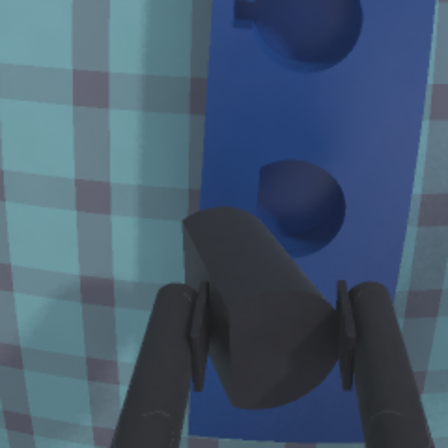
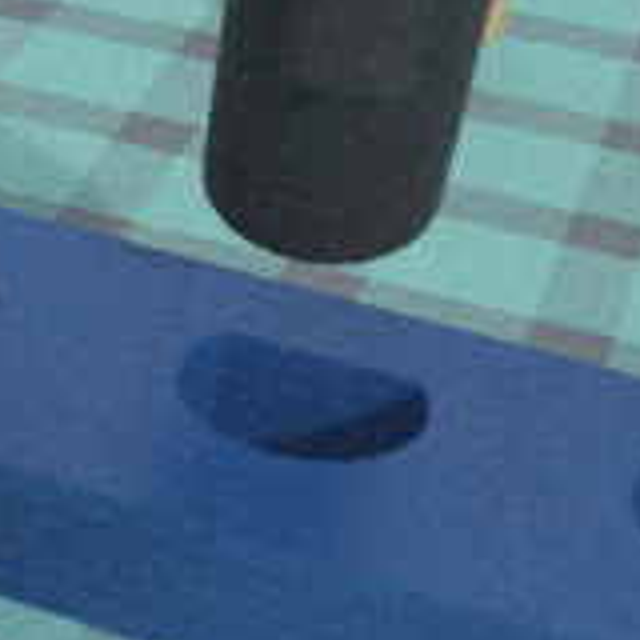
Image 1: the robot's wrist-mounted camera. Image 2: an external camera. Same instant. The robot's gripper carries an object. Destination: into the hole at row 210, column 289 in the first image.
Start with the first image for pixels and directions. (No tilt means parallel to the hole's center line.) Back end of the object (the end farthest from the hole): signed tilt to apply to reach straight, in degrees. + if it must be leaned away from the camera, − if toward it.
3°
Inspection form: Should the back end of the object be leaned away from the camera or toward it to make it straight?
The back end should be leaned 3° away from the camera.
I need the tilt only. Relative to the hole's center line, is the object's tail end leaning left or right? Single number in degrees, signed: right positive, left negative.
18
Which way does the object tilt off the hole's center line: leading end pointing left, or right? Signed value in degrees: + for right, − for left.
-18
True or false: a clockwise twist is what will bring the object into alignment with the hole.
True
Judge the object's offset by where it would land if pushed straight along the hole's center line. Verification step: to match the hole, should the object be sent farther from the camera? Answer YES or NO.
NO
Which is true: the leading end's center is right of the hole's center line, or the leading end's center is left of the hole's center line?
Left
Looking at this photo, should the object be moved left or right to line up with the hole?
It should be moved right.
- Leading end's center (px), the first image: [217, 259]
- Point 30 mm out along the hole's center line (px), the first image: [293, 268]
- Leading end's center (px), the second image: [321, 176]
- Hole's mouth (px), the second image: [301, 390]
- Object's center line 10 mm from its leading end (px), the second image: [333, 116]
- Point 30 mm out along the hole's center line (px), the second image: [346, 162]
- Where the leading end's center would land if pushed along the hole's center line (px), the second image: [295, 311]
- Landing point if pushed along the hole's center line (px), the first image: [222, 224]
